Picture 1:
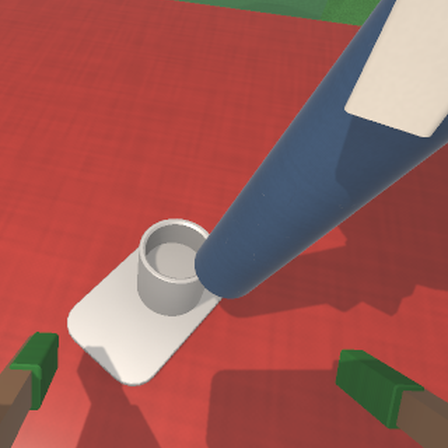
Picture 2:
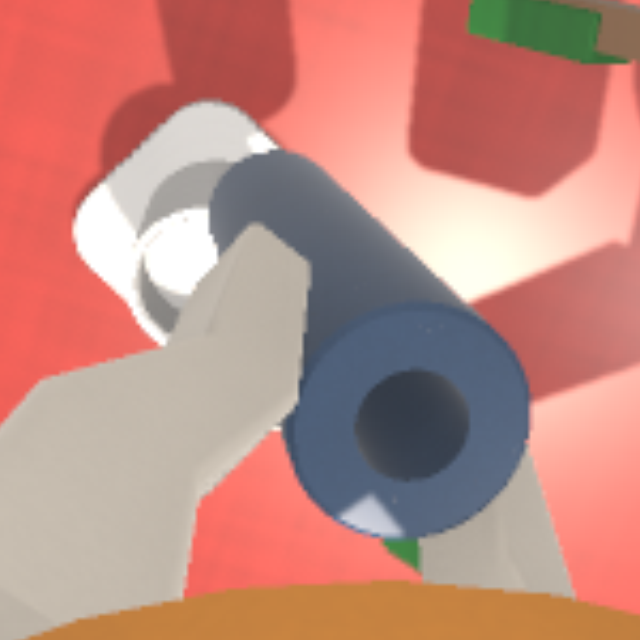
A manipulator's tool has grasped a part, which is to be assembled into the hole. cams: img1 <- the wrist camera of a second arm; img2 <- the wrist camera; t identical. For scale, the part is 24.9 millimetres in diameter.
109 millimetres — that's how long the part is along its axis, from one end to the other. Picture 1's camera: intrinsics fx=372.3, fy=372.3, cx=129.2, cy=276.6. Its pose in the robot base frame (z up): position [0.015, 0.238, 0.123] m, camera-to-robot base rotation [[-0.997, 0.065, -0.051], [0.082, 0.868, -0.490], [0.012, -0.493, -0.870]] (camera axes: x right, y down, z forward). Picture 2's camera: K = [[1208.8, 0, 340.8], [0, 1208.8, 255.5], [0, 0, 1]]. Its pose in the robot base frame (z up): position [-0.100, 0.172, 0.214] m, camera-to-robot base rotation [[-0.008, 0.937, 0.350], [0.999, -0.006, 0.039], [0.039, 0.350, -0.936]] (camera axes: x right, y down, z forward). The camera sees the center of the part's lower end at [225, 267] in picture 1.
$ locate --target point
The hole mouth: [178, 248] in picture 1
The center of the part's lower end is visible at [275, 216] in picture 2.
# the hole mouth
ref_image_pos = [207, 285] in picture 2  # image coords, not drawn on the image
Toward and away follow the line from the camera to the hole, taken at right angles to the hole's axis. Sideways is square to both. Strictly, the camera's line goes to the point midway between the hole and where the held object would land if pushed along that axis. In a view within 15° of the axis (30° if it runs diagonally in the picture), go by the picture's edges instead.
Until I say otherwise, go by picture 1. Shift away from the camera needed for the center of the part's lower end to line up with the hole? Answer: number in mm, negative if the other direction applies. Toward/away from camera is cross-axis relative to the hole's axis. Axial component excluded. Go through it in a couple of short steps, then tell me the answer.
Picture 1: tip at [225, 267], hole at [178, 248]
Picture 2: tip at [275, 216], hole at [207, 285]
Let g be the gap along the axis, d the offset away from picture 1's camera, and s the offset to the right in picture 1
s ≈ 20.0 mm
In picture 1 it looks -3.3 mm out along the axis: 0.57 g + 0.82 d - 0.09 s = -3.3
In picture 2 it looks 10.2 mm across the axis (right is positive): -0.97 d + 0.25 s = 10.2
Solving: g = 5.1 mm, d = -5.4 mm
=> 5.4

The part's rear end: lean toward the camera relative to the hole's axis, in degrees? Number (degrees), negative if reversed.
4

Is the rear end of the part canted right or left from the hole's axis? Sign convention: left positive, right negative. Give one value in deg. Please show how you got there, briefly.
Tip at [225, 267]
50 mm back along its center line: [301, 190]
If it were straight, that would be at [270, 170]
The difference has a component of 35.3 px right
At about 3.98 px/mm, that's 35.3 / 3.98 = 8.9 mm
Its rear end leans asin(8.9 / 50) = 10° that way, so its tip points left
=> -10

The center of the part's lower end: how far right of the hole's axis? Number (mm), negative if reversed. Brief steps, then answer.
Tip at [225, 267], hole at [178, 248]
Gap along the axis ≈ 5.3 mm
Pushed straight in, it lands at [222, 274]
Its miss has a component of 50.5 px right
Scale that way ≈ 2.53 px/mm
Offset = 50.5 / 2.53 = 20.0 mm
=> 20.0

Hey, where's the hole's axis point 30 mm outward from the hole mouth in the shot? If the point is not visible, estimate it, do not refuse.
[189, 199]

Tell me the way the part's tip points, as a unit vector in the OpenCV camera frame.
[-0.15, 0.37, 0.91]

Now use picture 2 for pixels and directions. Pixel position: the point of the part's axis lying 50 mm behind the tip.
[317, 281]

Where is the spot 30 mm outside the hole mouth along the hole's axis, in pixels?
[195, 351]

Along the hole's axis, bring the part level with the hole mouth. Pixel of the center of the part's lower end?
[275, 207]
